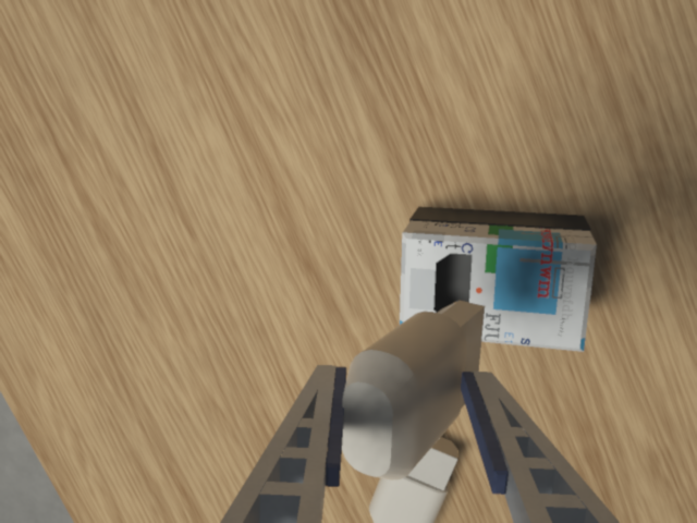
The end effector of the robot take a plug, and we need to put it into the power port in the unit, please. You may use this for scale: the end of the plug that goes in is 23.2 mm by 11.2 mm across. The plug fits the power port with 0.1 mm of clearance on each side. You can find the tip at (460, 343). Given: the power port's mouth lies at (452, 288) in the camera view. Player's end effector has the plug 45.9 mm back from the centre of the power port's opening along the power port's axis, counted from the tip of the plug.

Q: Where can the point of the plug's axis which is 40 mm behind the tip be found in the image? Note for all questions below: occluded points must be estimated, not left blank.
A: (386, 411)

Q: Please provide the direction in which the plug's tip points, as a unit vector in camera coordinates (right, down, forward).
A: [0.52, -0.24, 0.82]

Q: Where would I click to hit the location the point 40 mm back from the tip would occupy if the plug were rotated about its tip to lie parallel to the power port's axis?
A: (444, 423)

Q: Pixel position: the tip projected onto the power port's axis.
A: (436, 343)

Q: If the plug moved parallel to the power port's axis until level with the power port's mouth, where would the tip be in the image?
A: (471, 287)

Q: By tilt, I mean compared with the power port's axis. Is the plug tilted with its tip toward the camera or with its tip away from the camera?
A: It's tilted 3° with its tip toward the camera.

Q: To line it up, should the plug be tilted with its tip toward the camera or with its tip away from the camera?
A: Tilt it 3° with its tip away from the camera.

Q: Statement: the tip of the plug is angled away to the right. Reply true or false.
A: true

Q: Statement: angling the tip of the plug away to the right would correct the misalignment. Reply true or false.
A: false

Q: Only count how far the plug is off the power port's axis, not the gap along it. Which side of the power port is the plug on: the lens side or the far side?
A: the lens side

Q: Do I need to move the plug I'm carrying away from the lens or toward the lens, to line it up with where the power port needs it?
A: I need to move it away from the lens.
